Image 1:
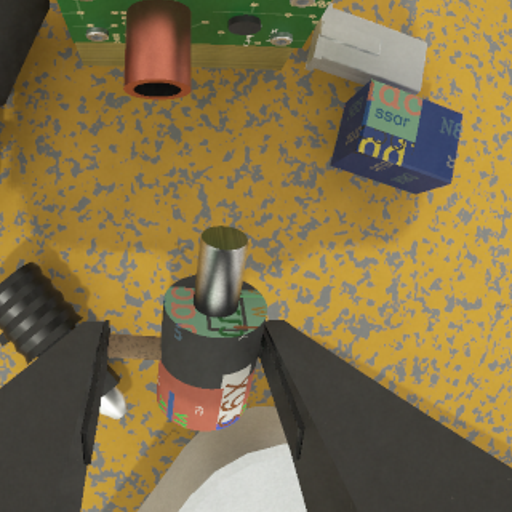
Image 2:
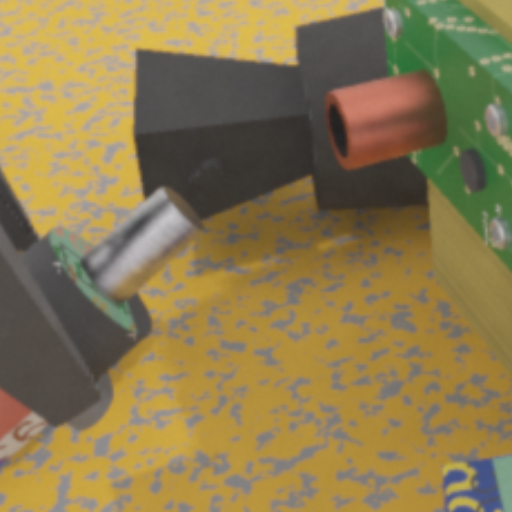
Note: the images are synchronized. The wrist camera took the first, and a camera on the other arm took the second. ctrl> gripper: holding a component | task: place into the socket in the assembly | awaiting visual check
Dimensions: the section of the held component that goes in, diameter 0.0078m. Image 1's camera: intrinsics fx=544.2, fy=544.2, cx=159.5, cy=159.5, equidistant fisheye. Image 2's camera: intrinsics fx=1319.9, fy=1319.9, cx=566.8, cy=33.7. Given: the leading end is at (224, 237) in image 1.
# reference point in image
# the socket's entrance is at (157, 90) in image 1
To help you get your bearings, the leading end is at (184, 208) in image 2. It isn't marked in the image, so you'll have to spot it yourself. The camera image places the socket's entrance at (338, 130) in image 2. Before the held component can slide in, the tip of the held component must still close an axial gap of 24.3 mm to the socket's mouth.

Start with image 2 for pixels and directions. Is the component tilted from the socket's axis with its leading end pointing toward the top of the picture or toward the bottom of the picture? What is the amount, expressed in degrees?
27° up

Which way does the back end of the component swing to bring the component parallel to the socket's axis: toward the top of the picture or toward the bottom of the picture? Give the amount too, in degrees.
27° up

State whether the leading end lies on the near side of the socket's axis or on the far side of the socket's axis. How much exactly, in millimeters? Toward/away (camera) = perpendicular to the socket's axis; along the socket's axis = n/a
10.1 mm to the near side

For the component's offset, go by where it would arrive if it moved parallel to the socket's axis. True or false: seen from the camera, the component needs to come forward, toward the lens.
False

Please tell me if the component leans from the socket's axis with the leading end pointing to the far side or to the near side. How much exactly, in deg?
21° to the near side

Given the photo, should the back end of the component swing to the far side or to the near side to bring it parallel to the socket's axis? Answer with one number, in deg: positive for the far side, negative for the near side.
-21

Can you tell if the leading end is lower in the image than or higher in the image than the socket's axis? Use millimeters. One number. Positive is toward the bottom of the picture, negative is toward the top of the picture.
4.8
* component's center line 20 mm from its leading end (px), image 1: (211, 332)
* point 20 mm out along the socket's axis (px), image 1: (154, 209)
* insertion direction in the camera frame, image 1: [0.02, -0.98, 0.18]
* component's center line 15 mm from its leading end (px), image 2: (91, 289)
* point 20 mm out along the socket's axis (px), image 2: (196, 166)
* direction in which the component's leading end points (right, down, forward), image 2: [0.74, -0.66, 0.10]
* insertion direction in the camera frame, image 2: [0.88, -0.21, 0.43]
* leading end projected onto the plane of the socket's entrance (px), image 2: (366, 160)
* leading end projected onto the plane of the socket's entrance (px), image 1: (224, 89)
